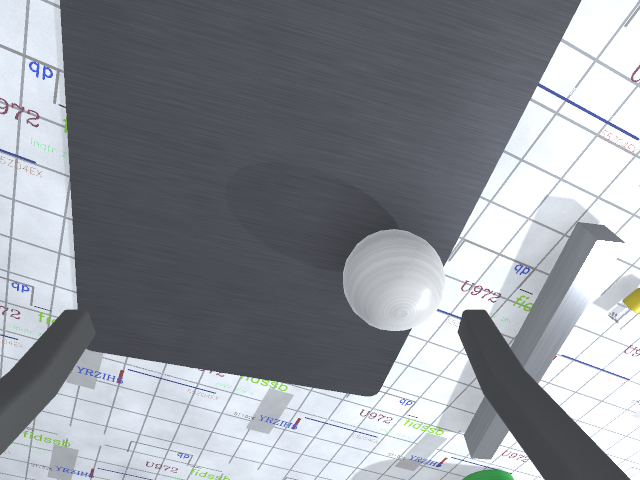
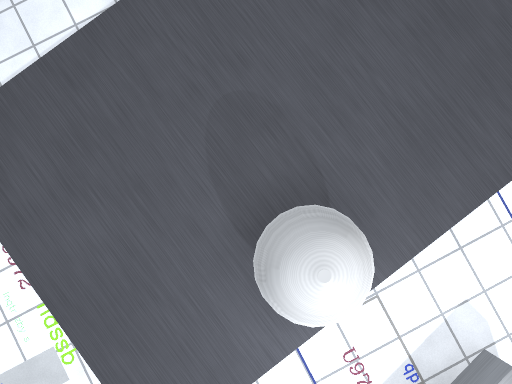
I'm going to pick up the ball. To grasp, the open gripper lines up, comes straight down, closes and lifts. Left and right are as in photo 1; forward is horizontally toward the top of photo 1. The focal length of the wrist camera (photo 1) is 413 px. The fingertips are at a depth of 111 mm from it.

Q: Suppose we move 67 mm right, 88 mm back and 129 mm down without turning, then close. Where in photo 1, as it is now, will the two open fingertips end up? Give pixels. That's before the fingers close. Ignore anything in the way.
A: (326, 283) and (478, 283)

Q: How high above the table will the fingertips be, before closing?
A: 42 mm

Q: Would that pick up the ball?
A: Yes

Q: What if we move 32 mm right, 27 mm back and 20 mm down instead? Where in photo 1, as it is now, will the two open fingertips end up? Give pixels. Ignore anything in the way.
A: (234, 341) and (520, 340)
